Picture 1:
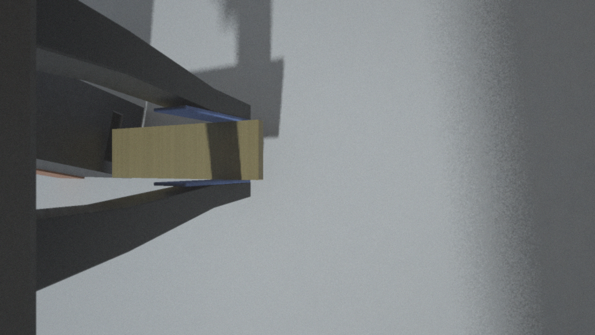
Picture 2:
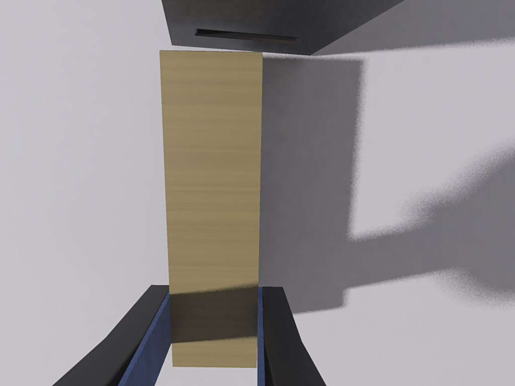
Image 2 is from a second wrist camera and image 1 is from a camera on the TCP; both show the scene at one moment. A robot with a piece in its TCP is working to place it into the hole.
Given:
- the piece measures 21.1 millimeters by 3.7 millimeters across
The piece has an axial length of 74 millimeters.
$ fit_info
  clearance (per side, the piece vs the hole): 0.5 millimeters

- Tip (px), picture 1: (115, 153)
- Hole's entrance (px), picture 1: (113, 136)
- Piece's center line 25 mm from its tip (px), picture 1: (157, 152)
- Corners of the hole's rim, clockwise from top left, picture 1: (114, 111), (122, 115), (113, 161), (104, 159)
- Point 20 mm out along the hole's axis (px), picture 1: (145, 135)
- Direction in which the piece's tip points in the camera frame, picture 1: [-0.90, 0.00, 0.43]
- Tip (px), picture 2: (212, 52)
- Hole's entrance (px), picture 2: (249, 36)
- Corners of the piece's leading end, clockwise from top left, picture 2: (159, 49), (262, 51), (262, 55), (164, 53)
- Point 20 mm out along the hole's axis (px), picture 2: (247, 132)
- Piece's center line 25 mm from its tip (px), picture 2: (213, 171)
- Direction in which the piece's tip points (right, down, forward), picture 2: [0.02, -0.98, -0.20]
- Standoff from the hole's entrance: 3.8 mm
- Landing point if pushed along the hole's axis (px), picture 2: (212, 33)
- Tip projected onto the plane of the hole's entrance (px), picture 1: (109, 153)
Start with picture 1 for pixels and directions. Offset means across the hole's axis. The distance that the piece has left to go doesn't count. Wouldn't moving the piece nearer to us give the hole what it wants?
No
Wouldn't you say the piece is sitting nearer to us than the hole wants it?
Yes
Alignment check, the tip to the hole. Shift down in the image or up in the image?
Up
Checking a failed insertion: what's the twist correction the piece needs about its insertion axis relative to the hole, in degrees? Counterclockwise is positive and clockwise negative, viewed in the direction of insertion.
-11.4°
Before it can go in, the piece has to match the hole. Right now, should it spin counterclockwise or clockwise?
clockwise
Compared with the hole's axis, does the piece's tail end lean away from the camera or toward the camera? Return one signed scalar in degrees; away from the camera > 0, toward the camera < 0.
0.2
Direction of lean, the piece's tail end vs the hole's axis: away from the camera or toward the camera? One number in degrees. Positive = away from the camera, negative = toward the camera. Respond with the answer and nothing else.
0.2
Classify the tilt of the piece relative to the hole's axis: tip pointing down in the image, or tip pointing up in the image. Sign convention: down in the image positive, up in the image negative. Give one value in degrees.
0.5
